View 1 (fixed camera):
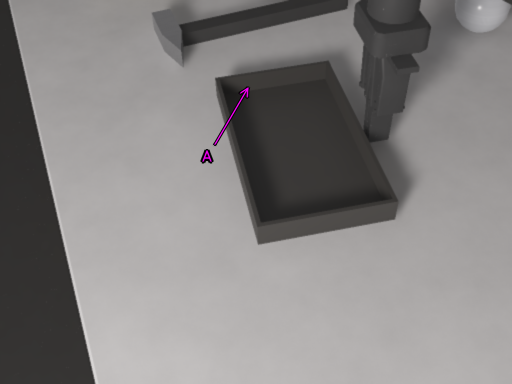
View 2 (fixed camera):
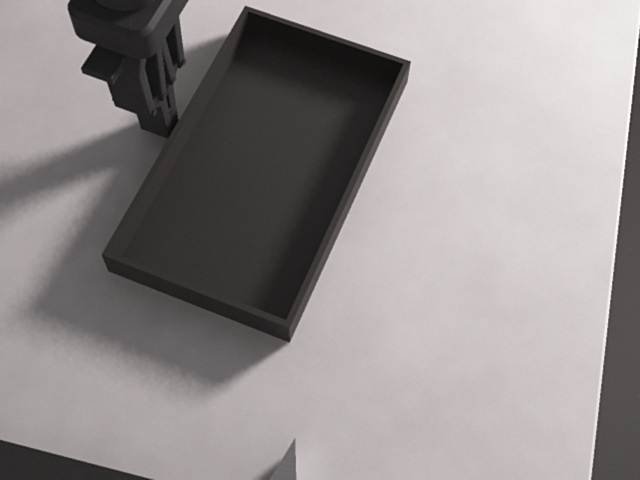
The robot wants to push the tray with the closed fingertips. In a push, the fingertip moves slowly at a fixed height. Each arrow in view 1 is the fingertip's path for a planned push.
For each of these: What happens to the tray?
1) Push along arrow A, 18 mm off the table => It slides, and turns clockwise by about 15° (seen from above).
